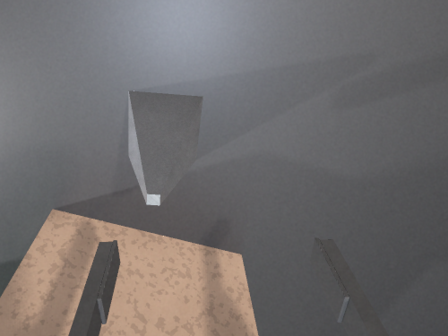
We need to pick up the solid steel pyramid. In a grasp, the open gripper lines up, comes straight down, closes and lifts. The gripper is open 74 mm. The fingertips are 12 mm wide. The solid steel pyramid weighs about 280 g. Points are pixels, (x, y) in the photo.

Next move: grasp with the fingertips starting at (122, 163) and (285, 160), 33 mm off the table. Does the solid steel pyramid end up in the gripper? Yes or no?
Yes
